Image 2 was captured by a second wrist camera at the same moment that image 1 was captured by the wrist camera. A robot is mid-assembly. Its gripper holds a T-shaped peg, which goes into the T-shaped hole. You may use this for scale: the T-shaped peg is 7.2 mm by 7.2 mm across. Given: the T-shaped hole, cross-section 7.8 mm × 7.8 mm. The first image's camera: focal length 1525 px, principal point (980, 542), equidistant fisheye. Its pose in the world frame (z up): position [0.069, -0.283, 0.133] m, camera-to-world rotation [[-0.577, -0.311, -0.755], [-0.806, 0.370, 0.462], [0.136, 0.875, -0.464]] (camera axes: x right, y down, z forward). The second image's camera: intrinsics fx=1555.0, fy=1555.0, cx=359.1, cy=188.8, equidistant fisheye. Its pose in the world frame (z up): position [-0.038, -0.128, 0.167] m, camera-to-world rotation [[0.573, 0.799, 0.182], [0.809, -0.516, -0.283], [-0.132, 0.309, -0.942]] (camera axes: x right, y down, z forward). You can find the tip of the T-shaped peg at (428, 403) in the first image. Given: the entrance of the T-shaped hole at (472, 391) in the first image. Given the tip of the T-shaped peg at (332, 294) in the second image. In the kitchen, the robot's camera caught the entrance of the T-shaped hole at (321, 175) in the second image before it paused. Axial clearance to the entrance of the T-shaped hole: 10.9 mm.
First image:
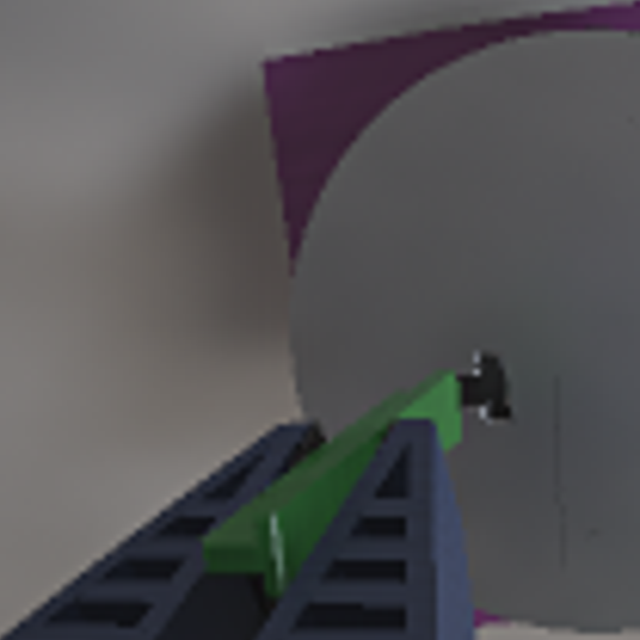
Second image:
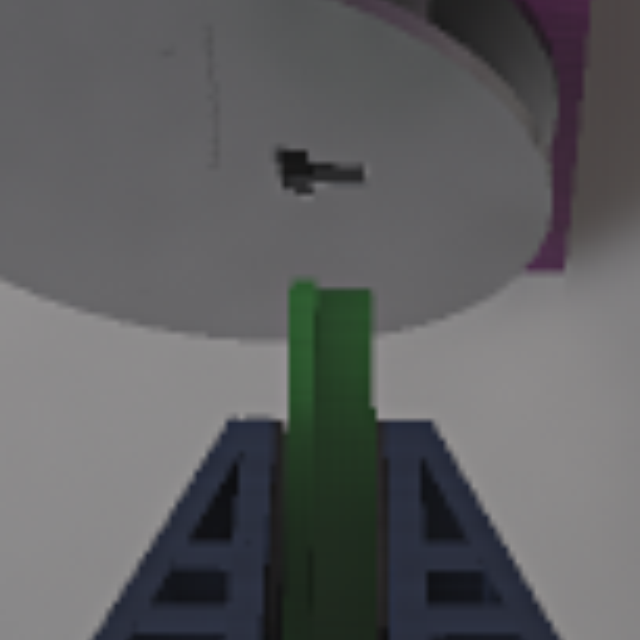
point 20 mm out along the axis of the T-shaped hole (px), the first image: (432, 442)
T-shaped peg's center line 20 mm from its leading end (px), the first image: (357, 461)
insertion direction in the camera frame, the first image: [-0.12, -0.34, 0.93]
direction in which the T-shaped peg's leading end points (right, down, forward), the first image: [0.00, -0.35, 0.94]
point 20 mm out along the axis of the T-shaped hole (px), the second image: (291, 380)
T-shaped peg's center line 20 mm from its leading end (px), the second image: (331, 513)
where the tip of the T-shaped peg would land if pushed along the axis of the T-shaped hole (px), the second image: (347, 186)
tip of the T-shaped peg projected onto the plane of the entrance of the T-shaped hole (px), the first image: (450, 378)

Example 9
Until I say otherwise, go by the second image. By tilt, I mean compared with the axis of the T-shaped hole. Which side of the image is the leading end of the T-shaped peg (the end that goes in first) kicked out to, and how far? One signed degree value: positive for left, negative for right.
7°

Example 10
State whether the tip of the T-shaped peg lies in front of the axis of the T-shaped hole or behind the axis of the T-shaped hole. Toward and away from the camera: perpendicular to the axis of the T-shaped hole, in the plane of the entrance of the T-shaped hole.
behind

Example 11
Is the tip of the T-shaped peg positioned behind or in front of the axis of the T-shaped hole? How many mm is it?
1.5 mm behind

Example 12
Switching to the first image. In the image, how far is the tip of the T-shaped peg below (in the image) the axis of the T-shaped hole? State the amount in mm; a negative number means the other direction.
-1.6
